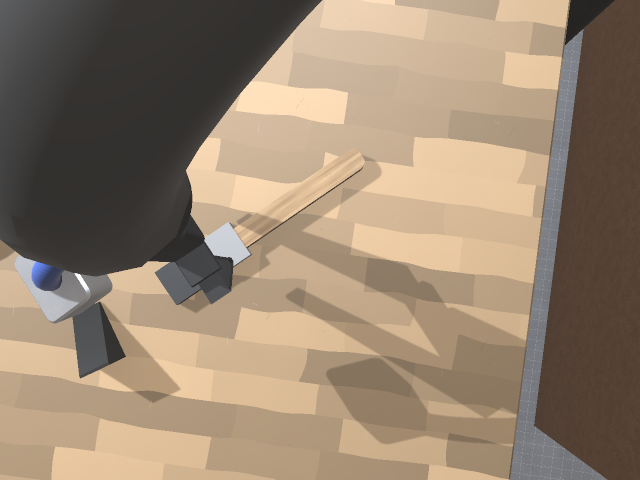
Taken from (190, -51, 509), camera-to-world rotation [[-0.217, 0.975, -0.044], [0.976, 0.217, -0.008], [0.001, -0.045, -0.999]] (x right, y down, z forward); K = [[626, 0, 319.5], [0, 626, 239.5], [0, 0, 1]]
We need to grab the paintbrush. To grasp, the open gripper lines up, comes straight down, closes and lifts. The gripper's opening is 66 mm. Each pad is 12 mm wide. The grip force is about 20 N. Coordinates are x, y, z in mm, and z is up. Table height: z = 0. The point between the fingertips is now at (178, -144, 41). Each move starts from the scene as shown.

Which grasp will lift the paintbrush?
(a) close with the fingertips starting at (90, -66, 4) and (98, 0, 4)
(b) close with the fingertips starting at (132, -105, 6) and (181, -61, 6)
(b)

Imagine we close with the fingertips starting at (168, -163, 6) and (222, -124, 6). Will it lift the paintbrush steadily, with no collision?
Yes.

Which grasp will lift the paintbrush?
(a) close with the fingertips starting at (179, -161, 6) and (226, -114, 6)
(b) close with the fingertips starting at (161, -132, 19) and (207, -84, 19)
(a)

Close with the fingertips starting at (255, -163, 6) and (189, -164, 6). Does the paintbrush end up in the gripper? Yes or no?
No

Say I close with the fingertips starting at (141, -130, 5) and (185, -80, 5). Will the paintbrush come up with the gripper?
Yes.

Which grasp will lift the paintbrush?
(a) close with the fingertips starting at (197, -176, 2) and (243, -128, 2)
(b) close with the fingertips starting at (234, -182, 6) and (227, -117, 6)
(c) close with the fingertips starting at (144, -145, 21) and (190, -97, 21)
(a)
